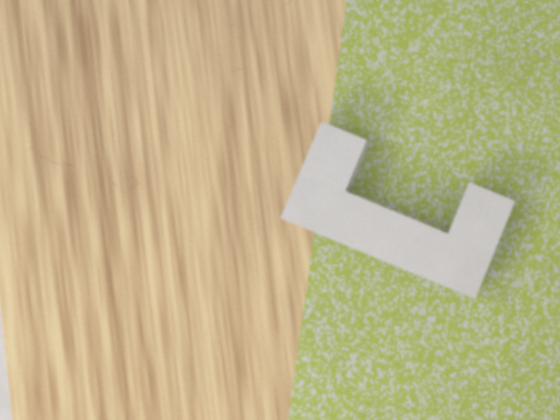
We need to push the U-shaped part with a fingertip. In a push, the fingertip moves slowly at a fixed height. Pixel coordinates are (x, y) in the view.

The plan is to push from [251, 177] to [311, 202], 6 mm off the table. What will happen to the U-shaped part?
It slides along with almost no turn.
